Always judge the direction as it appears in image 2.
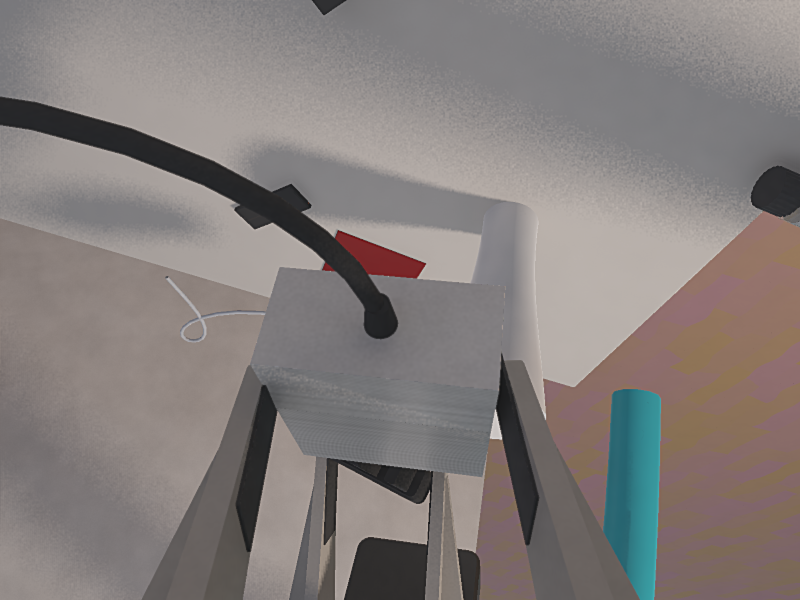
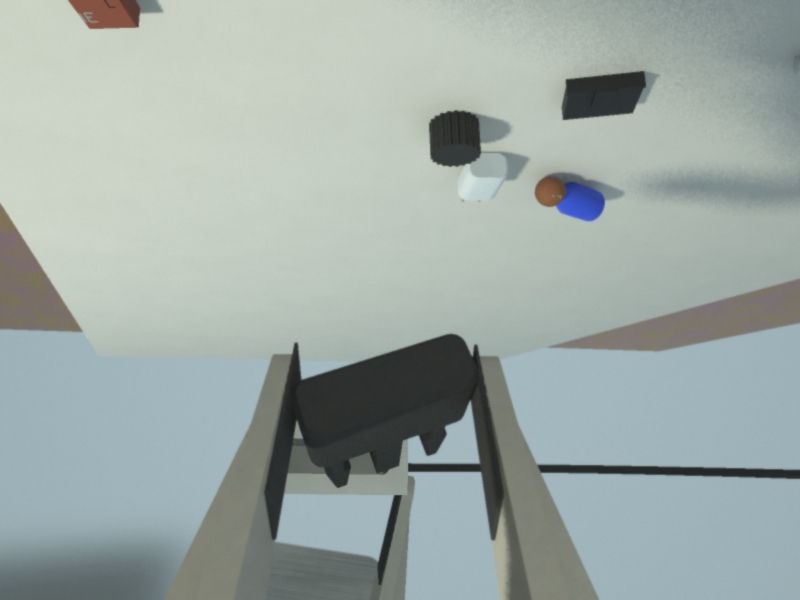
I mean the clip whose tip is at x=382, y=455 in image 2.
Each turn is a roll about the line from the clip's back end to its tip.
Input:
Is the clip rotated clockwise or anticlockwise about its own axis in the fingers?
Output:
Anticlockwise
